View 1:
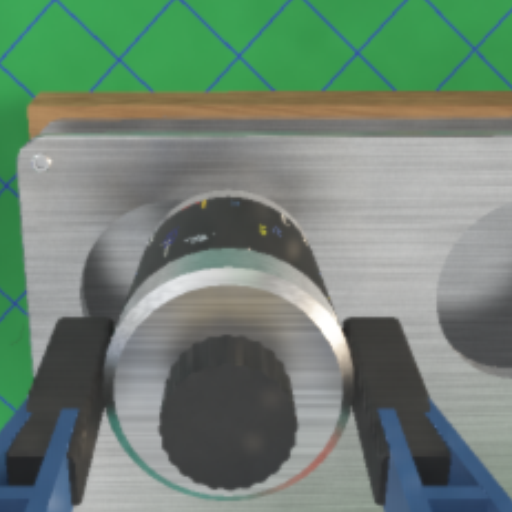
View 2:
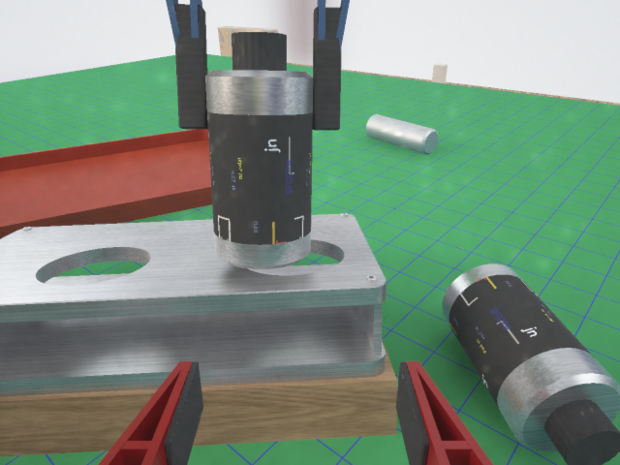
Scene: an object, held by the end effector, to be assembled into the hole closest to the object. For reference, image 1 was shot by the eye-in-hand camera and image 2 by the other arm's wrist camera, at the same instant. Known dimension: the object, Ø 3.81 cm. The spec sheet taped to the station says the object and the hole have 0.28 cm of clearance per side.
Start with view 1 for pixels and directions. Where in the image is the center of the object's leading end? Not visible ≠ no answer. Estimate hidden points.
(228, 274)

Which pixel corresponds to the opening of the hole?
(177, 295)

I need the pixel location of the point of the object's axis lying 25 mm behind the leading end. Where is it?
(228, 307)

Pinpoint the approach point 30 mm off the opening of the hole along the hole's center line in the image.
(176, 341)

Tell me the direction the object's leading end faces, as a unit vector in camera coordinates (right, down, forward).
[0.00, -0.33, 0.94]

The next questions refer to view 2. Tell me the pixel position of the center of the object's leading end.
(263, 253)

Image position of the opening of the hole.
(292, 255)

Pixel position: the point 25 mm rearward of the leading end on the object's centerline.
(262, 192)

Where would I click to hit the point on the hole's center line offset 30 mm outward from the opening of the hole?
(288, 184)

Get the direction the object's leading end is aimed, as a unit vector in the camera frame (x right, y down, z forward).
[-0.01, 0.95, 0.32]

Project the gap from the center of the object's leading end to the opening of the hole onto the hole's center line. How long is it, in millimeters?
3.7 mm

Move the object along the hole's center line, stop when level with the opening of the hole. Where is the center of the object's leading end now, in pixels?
(264, 261)

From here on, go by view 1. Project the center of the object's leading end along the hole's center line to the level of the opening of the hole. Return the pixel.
(227, 269)

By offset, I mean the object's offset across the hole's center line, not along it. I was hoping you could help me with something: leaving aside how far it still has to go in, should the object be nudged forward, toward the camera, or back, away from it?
back

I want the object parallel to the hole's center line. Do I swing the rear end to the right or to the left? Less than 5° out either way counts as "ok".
ok

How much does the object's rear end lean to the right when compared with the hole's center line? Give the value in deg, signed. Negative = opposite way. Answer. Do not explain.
-2.6

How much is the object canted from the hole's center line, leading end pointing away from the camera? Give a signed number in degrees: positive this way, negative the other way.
1.2
